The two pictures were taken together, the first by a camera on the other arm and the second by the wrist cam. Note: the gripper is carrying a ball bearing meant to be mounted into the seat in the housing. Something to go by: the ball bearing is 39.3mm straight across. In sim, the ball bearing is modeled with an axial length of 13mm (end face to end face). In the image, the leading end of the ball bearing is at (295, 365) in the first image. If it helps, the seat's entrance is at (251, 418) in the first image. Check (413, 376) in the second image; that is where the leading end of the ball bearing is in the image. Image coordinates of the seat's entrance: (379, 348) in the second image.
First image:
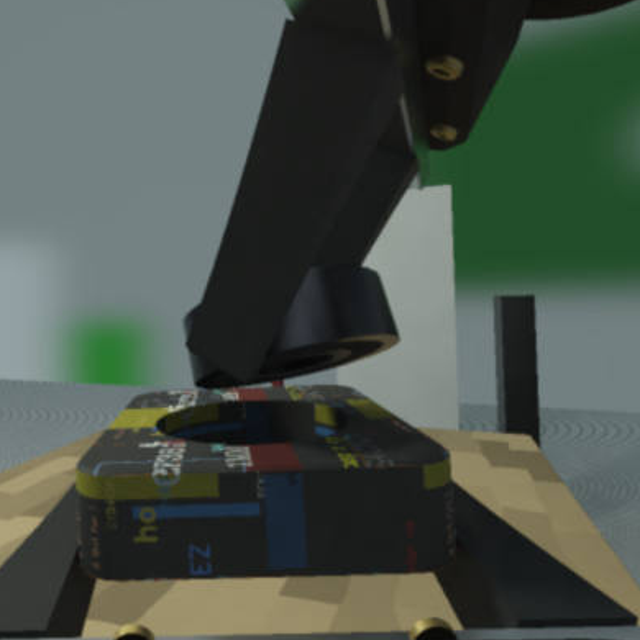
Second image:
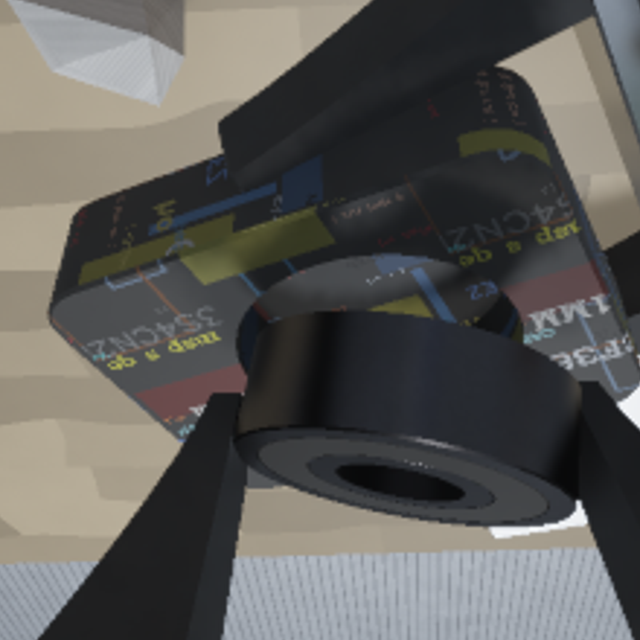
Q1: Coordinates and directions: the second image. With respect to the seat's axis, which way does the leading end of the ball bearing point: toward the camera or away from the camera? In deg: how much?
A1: Toward, 14°

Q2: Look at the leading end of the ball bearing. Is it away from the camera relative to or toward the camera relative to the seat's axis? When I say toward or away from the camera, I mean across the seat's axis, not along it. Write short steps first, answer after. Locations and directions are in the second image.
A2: The second image: leading end at (413, 376), seat at (379, 348)
The first image: leading end at (295, 365), seat at (251, 418)
Let g be the gap along the axis, d the offset away from the second image's camera, and s the offset to the right in the second image
s ≈ 4.1 mm
In the second image it looks 3.5 mm out along the axis: 0.83 g + 0.56 d - 0.01 s = 3.5
In the first image it looks 8.8 mm across the axis (right is positive): -0.95 d - 0.3 s = 8.8
Solving: g = 11.4 mm, d = -10.6 mm
So: Toward

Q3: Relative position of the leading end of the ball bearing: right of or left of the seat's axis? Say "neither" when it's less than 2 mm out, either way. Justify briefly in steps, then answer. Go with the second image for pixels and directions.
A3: Leading end at (413, 376), seat at (379, 348)
Gap along the axis ≈ 11.5 mm
Pushed straight in, it lands at (406, 299)
Its miss has a component of 30.8 px right
Scale that way ≈ 7.46 px/mm
Offset = 30.8 / 7.46 = 4.1 mm
So: Right

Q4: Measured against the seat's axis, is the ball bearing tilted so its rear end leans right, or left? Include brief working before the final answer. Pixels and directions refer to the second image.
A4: Leading end at (413, 376)
10 mm back along its center line: (402, 460)
If it were straight, that would be at (420, 453)
The difference has a component of 18.6 px left
At about 8.77 px/mm, that's 18.6 / 8.77 = 2.1 mm
Its rear end leans asin(2.1 / 10) = 12° that way, so its leading end points right
So: Left
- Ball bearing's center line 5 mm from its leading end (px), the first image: (288, 340)
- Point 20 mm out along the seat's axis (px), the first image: (246, 321)
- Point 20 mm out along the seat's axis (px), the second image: (388, 487)
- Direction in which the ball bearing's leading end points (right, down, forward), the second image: [0.18, -0.82, 0.54]
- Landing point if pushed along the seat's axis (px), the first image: (298, 425)
